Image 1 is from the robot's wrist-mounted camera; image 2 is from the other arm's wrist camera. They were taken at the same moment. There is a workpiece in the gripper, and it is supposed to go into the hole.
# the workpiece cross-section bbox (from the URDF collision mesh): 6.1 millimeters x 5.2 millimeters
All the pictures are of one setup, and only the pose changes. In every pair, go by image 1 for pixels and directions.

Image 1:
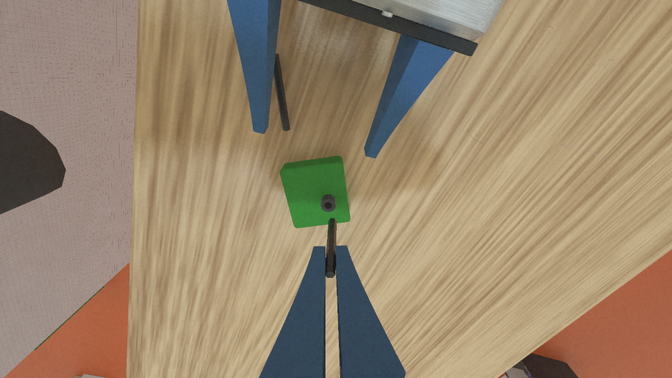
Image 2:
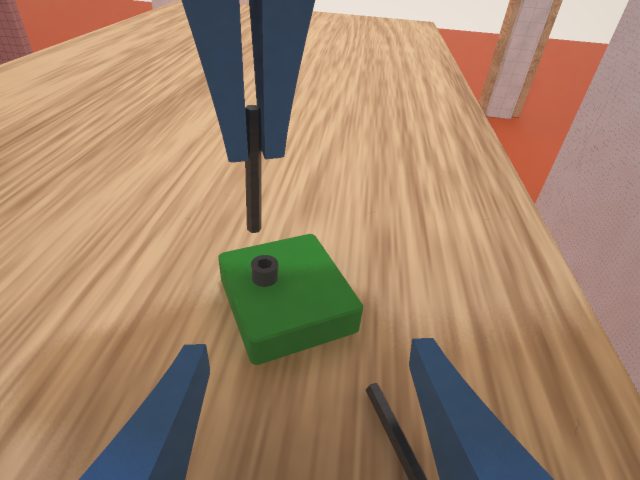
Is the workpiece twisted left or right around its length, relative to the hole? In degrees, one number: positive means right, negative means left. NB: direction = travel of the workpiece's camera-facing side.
7.7
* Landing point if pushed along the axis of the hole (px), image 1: (332, 208)
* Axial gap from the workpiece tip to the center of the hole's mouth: 17 mm

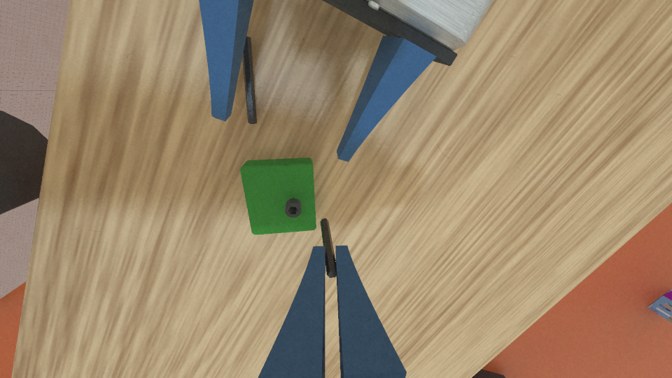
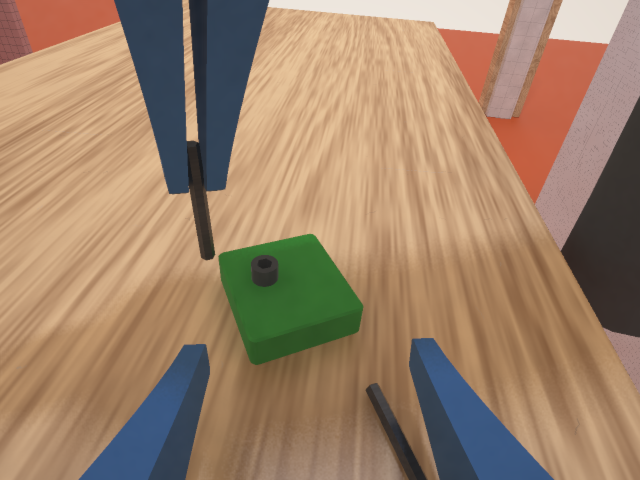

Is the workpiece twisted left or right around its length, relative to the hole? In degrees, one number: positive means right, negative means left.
0.2
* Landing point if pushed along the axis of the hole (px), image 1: (324, 219)
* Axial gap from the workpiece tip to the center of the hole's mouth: 3 mm

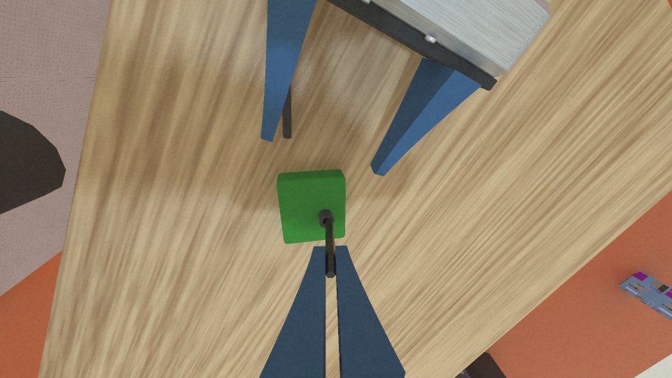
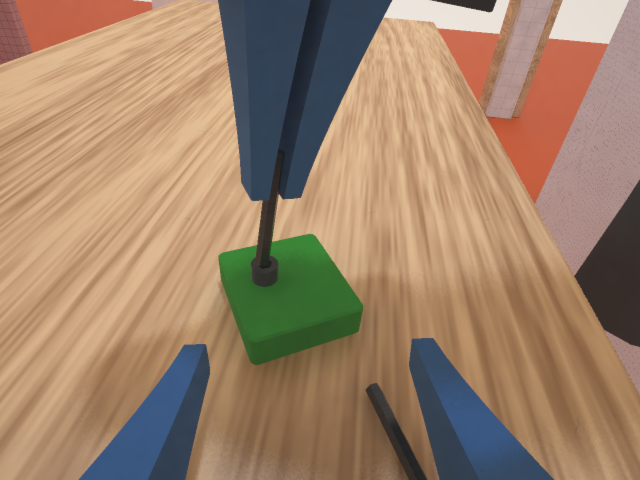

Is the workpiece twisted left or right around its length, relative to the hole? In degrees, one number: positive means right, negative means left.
5.6
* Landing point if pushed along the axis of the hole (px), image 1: (329, 218)
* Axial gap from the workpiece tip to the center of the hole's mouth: 3 mm
